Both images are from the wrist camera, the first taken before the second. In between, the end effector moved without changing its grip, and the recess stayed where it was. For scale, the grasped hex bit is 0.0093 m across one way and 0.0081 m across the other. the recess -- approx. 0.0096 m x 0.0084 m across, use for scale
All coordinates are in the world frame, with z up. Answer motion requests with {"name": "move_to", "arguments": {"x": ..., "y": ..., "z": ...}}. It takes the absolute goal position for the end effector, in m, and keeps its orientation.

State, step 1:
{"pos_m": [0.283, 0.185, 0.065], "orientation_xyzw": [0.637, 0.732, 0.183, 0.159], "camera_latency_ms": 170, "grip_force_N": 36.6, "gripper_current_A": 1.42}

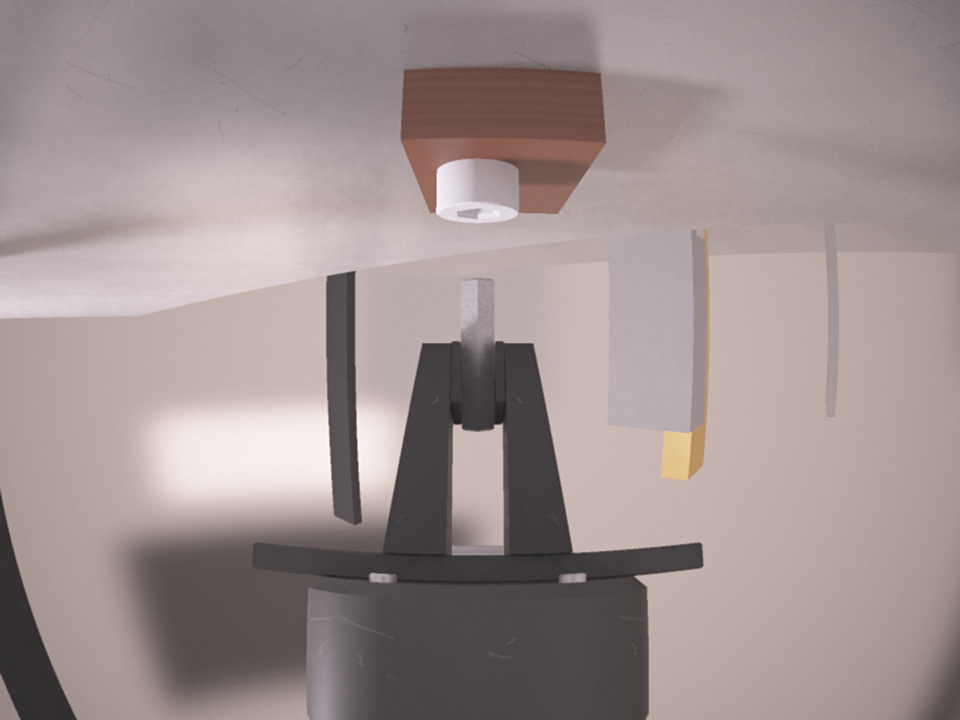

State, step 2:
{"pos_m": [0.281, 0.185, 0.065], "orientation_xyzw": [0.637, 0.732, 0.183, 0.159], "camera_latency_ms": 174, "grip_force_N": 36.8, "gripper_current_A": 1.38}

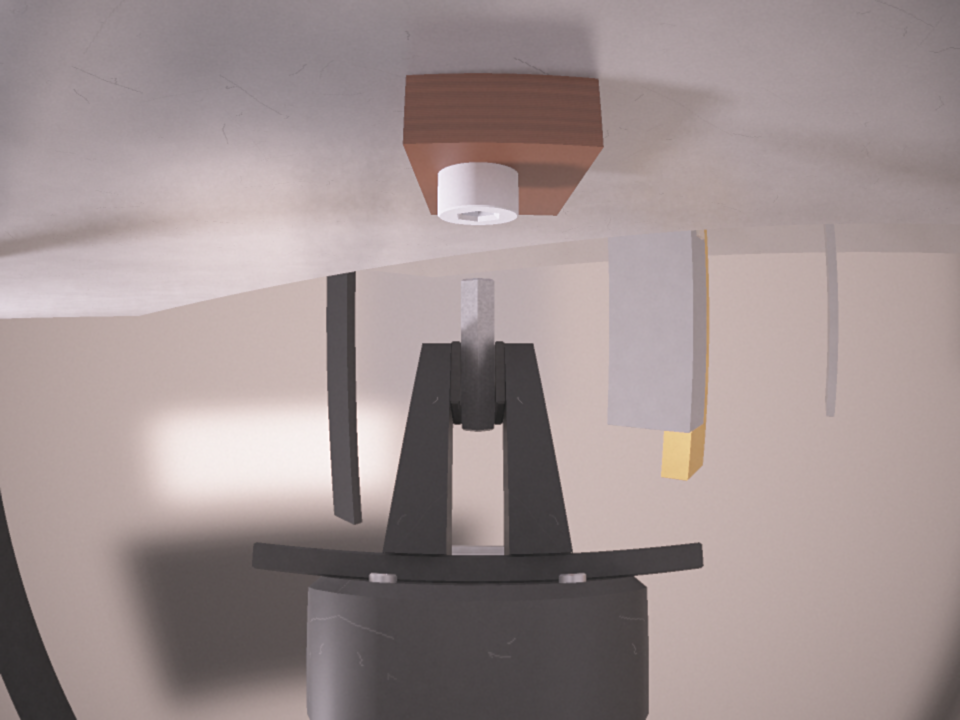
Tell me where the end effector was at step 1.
[0.283, 0.185, 0.065]
